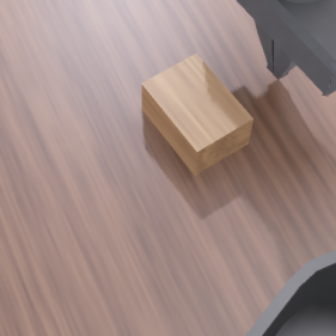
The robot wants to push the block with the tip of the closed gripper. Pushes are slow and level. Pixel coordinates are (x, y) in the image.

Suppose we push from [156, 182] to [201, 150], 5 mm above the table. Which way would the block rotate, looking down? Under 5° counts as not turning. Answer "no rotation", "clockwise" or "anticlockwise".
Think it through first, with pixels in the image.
In the image, it goes mostly right.
The center of mass is at [195, 113]. Projected to the push's height, it's at [194, 121].
The push's line passes below the center of mass.
Pushing right, below the center of mass, turns it counterclockwise.
Answer: anticlockwise
